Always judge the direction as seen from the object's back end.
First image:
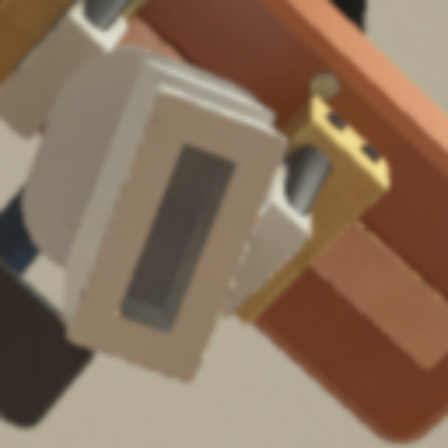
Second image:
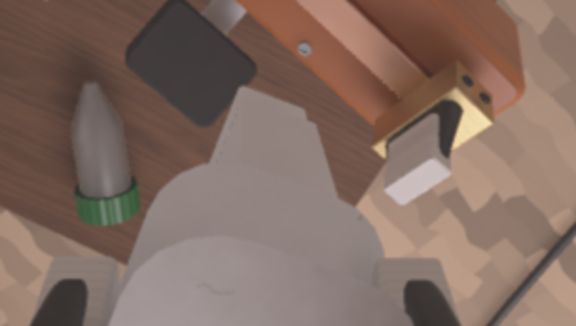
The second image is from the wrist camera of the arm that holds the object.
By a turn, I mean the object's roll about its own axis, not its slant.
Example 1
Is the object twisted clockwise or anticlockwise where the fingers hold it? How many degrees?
21.2° clockwise
